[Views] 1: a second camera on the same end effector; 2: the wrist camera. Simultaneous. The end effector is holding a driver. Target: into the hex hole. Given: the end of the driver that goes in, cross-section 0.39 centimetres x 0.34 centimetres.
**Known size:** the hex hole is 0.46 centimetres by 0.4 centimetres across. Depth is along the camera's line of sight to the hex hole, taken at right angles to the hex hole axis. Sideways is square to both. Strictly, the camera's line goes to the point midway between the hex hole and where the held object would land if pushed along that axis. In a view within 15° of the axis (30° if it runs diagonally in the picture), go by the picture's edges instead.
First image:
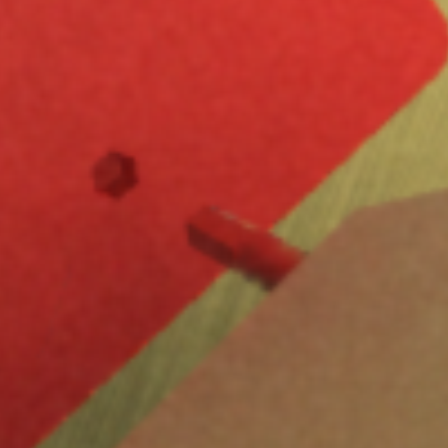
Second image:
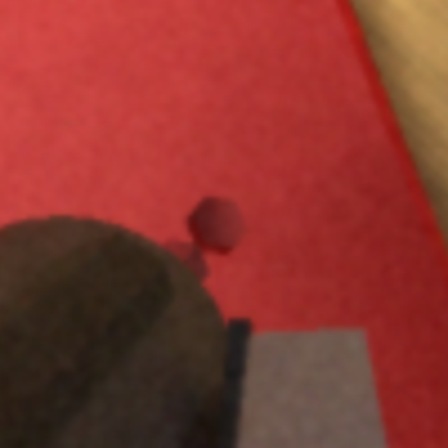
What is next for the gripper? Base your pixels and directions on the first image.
It's lined up and straight, so push it straight in.
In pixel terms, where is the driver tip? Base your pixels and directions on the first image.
(206, 227)
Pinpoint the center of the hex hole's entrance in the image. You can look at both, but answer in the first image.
(115, 175)
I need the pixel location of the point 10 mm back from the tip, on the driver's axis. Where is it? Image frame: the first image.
(257, 256)
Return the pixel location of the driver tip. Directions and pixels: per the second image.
(179, 267)
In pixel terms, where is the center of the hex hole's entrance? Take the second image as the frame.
(216, 226)
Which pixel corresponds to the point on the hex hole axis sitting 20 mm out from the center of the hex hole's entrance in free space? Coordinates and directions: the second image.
(180, 265)
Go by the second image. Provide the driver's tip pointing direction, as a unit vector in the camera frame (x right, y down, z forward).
[0.05, -0.01, 1.00]
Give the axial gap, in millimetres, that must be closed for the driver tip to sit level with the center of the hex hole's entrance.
21.5 mm
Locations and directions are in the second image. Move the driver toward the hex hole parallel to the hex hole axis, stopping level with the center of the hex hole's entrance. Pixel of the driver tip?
(218, 225)
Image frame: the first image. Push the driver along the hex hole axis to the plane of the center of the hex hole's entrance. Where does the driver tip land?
(116, 176)
